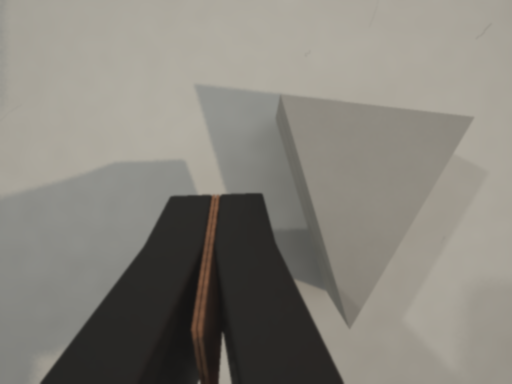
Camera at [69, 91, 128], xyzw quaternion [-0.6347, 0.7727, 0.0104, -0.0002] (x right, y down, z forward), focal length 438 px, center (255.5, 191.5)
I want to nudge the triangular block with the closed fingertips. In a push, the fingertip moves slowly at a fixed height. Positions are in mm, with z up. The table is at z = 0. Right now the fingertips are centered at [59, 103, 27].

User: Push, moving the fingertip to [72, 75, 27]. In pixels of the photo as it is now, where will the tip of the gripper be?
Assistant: [330, 156]

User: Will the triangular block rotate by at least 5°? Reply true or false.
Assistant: true

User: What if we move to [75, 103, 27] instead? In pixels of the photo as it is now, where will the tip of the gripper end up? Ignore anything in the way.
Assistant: [206, 169]
